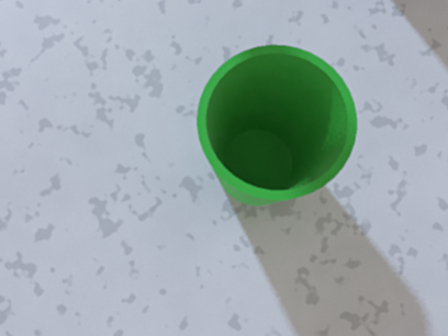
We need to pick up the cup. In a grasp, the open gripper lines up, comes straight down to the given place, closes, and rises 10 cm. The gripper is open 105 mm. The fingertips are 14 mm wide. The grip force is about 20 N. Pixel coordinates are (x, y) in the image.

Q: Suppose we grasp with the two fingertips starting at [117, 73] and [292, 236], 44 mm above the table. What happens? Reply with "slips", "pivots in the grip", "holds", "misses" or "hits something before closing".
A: slips
